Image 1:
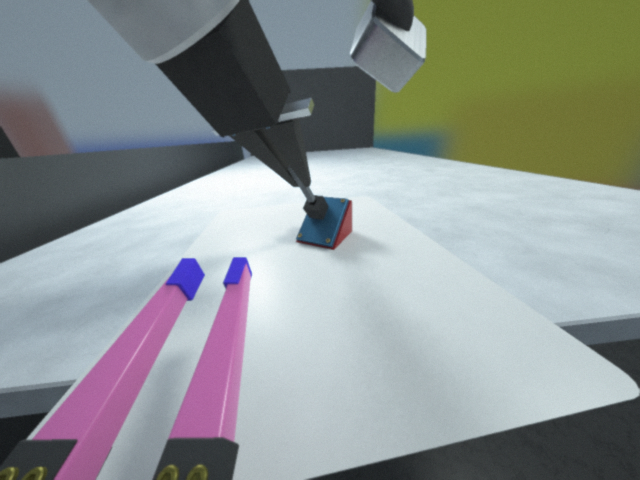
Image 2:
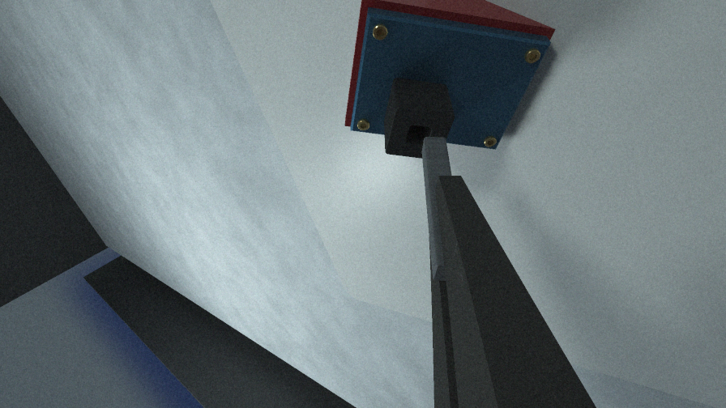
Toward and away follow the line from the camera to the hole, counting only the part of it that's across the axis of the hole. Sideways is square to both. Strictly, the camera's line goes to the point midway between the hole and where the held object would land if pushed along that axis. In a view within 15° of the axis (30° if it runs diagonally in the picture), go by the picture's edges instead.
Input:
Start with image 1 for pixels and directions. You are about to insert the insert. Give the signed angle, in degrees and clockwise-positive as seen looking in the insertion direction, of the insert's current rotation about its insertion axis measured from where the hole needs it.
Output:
-8°

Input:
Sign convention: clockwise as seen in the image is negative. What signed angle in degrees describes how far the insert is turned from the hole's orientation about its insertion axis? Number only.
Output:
8

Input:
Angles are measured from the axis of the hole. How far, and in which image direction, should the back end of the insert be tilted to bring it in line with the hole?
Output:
2° to the left

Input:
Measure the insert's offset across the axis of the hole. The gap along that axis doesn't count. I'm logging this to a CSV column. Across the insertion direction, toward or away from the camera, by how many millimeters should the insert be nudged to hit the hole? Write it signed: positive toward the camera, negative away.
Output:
-5.9

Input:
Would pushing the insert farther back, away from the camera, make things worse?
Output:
No

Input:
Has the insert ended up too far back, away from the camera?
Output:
No
